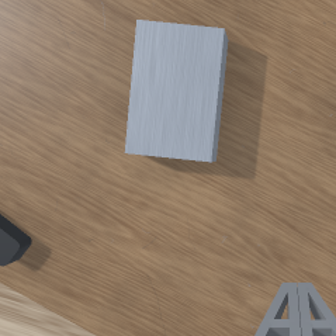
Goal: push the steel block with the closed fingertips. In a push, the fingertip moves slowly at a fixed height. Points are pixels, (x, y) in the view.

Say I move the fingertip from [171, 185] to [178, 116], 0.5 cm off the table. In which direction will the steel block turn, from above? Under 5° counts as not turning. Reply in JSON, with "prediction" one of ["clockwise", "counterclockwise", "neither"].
{"prediction": "neither"}

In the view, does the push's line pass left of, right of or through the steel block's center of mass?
Through it

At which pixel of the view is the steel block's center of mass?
[178, 94]
